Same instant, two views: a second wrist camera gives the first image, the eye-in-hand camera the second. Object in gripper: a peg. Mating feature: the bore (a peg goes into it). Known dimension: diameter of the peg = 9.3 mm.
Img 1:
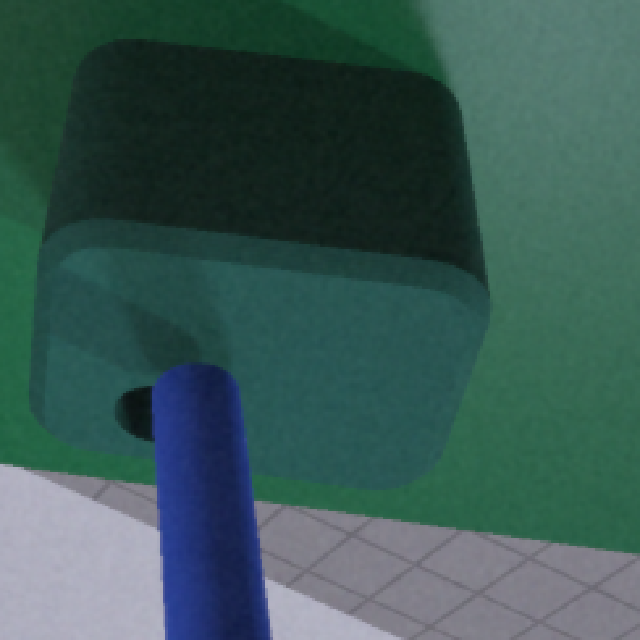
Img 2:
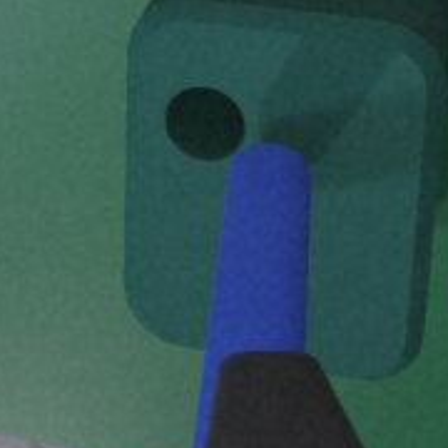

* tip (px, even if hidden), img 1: (195, 390)
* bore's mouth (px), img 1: (156, 414)
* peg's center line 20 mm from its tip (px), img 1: (209, 538)
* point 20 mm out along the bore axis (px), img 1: (142, 569)
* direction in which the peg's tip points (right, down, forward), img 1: [0.03, -0.53, 0.85]
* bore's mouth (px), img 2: (204, 124)
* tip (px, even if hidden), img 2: (270, 174)
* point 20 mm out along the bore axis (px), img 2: (164, 212)
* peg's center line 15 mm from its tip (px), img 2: (262, 259)
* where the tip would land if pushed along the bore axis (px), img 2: (274, 161)
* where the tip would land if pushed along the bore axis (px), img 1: (196, 369)
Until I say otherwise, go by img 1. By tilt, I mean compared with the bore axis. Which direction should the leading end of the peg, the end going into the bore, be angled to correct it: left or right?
right
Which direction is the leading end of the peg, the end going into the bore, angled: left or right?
left
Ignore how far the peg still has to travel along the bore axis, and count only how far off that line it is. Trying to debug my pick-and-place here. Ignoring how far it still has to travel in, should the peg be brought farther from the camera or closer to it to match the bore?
Farther
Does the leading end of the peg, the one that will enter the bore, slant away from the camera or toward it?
away
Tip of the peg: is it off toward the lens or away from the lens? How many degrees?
Away from the lens, 6°
